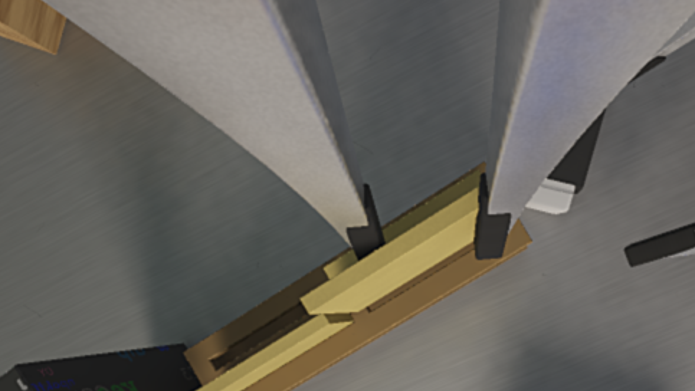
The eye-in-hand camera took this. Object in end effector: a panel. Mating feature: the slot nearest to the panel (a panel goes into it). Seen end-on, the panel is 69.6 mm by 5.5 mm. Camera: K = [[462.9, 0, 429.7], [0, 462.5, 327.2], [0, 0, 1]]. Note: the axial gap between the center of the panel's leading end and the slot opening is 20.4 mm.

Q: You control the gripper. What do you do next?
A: It's lined up and straight, so slide it straight in.
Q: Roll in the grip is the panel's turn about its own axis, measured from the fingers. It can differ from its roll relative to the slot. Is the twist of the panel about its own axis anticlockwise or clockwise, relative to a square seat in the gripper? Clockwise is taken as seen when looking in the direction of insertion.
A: anticlockwise
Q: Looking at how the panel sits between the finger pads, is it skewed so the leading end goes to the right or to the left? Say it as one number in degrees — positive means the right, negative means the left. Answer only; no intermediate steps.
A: 5.4
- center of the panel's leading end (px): [426, 262]
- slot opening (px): [431, 266]
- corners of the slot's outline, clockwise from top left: [362, 300], [496, 218], [503, 230], [369, 312]
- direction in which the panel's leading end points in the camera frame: [0.11, -0.05, 0.99]
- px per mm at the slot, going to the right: 2.2
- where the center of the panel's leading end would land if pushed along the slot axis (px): [431, 266]
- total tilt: 0.1°
